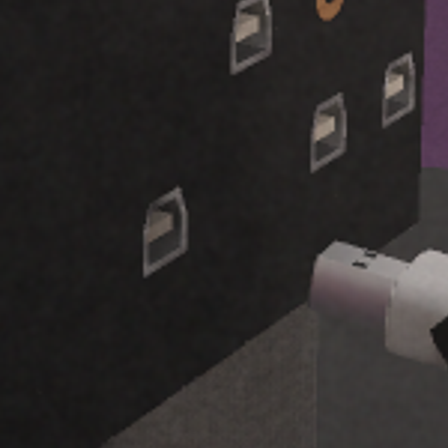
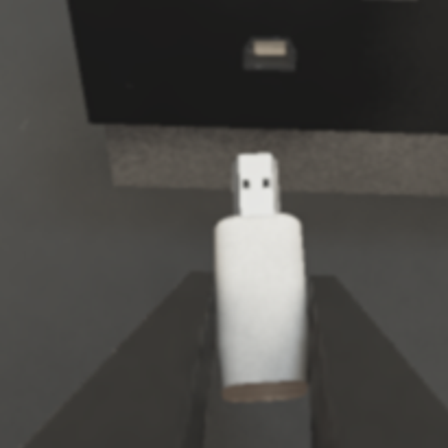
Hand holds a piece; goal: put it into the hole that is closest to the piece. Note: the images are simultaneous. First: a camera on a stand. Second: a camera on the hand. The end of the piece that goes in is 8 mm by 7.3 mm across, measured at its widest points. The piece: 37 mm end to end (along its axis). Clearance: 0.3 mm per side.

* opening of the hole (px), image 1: (164, 230)
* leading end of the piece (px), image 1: (322, 272)
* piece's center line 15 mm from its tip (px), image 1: (427, 305)
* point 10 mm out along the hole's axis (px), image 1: (227, 244)
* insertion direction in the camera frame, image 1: [-0.87, -0.18, 0.45]
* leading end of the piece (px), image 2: (254, 163)
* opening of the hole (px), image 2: (269, 53)
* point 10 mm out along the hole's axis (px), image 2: (268, 93)
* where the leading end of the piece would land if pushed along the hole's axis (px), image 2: (259, 52)
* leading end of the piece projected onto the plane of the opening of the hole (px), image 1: (156, 233)
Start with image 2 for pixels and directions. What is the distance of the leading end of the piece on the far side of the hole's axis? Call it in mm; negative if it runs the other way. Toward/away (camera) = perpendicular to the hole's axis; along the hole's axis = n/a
0
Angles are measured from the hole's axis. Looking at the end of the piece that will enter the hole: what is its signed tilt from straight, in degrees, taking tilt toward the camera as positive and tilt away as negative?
7°
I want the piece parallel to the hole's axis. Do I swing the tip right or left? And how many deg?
right, 5°
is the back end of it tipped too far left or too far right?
right
